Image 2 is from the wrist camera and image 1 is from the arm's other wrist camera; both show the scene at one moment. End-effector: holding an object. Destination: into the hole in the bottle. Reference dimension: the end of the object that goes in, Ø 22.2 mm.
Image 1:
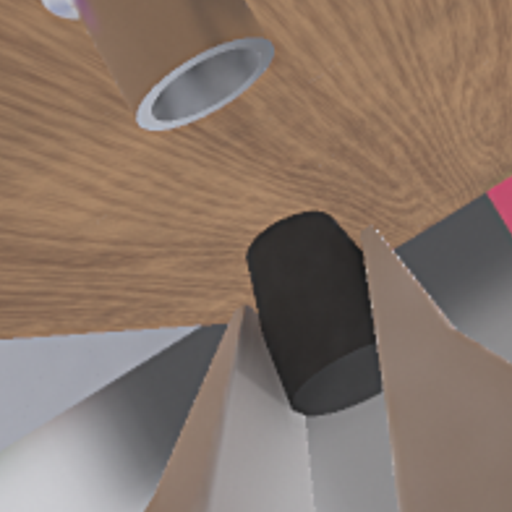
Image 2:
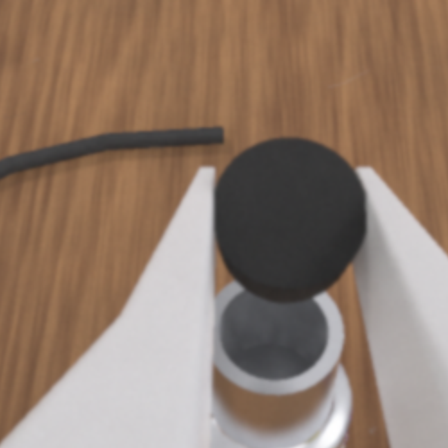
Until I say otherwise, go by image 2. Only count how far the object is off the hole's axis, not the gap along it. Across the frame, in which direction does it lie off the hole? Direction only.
right
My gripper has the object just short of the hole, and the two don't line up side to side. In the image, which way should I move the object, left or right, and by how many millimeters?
Left, 0.6 mm
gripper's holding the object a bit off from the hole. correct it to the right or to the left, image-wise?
to the left
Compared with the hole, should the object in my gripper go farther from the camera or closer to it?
It should go farther from the camera.
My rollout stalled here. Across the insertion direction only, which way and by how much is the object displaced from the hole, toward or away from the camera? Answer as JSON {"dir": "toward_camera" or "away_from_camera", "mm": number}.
{"dir": "toward_camera", "mm": 4.2}
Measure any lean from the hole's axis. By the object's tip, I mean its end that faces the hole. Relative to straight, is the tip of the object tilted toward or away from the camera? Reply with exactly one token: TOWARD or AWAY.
AWAY
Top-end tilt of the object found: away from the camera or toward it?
The top end is tilted 18.8° toward the camera.
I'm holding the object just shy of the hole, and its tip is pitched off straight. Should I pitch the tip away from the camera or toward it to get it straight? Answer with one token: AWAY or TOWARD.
TOWARD
